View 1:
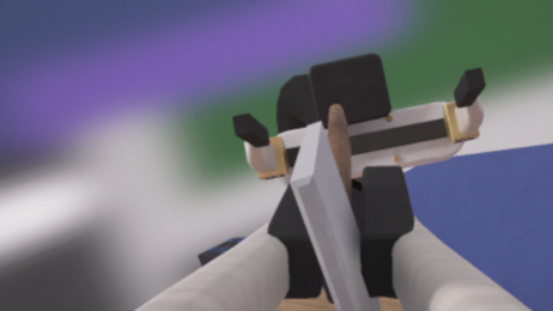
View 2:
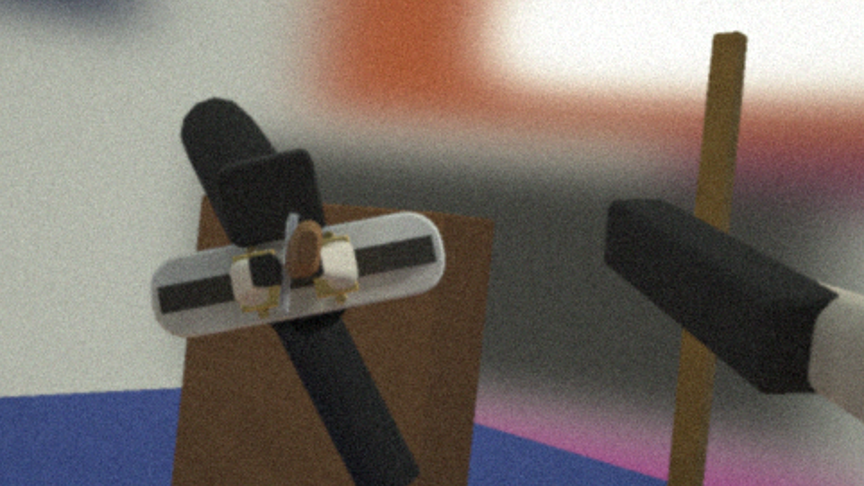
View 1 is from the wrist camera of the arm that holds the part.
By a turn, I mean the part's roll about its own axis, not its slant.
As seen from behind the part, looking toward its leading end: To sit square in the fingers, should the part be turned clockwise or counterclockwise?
clockwise
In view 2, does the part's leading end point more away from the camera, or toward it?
toward
